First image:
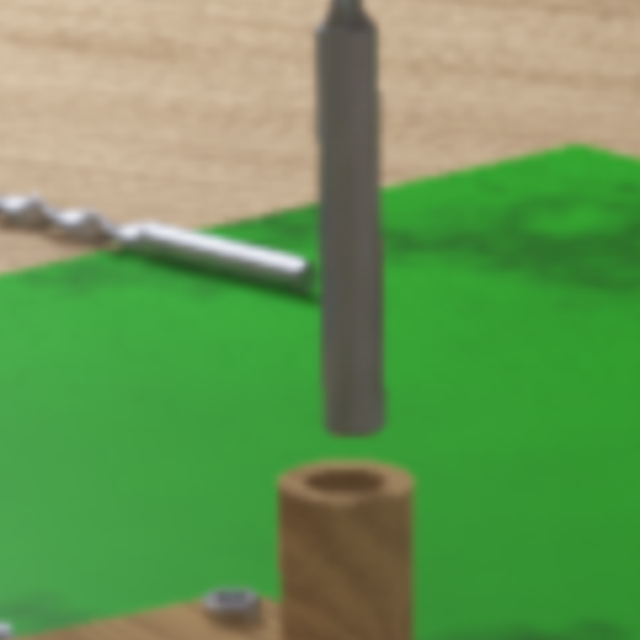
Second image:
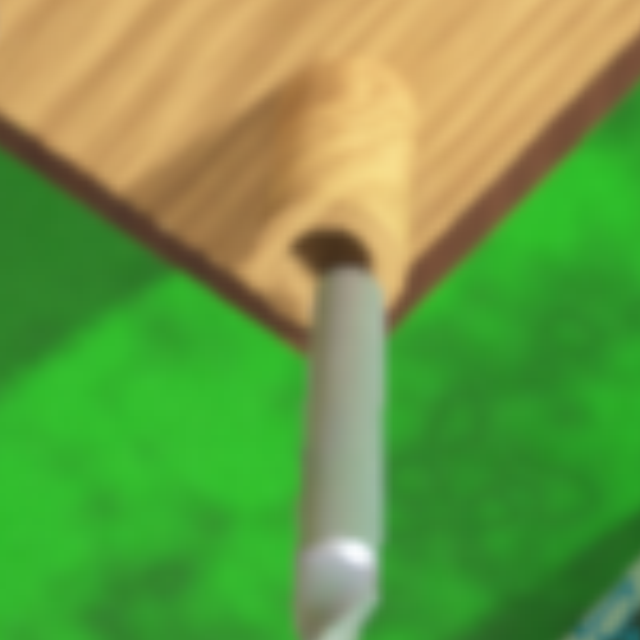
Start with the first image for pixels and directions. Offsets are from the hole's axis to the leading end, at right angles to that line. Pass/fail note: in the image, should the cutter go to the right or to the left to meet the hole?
To the left
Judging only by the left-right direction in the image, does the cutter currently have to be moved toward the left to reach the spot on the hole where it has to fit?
Yes
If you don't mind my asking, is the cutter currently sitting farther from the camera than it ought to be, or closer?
farther
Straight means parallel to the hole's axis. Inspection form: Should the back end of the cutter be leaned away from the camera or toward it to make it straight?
The back end should be leaned 3° toward the camera.
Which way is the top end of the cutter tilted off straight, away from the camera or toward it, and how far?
Away from the camera, 3 degrees
